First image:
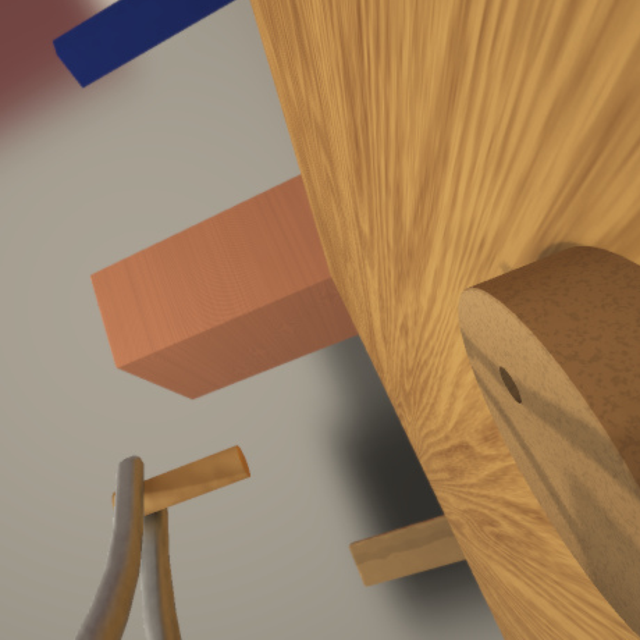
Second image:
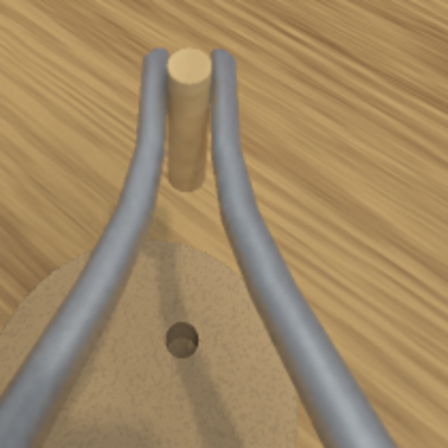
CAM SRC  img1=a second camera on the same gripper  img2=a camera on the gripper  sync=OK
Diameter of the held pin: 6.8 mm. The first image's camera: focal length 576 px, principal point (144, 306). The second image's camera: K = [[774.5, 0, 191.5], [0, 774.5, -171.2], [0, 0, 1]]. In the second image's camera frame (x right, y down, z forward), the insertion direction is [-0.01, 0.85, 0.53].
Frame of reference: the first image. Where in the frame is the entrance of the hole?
(510, 384)

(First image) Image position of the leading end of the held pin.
(243, 460)

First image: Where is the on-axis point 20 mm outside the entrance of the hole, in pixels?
(399, 423)

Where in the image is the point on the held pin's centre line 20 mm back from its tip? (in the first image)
(157, 493)

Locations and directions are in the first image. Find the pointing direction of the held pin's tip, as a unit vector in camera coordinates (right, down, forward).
[0.89, -0.41, -0.22]

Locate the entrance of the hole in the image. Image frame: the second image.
(182, 339)

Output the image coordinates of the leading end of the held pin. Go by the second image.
(186, 174)

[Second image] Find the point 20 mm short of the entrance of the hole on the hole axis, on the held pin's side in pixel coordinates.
(182, 288)

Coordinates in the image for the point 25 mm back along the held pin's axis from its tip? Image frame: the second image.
(189, 82)

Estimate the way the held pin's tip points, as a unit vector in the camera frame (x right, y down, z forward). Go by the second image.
[-0.02, 0.83, 0.56]

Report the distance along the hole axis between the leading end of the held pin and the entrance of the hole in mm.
50.8 mm

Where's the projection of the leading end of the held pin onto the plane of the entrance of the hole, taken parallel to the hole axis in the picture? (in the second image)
(184, 321)

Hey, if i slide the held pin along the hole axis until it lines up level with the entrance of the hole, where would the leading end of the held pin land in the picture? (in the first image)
(499, 370)

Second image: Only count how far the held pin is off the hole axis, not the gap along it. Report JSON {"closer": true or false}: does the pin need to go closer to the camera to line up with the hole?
{"closer": true}

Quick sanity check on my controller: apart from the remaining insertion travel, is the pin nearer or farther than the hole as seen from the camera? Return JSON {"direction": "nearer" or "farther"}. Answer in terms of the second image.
{"direction": "farther"}

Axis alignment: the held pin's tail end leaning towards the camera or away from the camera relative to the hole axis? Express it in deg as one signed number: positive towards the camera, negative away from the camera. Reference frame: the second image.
2

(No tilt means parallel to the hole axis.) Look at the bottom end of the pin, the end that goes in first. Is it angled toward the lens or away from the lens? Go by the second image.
away

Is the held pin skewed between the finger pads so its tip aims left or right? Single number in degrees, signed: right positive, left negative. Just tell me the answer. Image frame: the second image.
-1

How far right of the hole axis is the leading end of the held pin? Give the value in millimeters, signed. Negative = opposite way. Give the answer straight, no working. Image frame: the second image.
0.5

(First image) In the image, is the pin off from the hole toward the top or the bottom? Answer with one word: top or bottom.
top

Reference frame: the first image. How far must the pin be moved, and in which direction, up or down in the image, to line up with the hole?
3.0 mm down
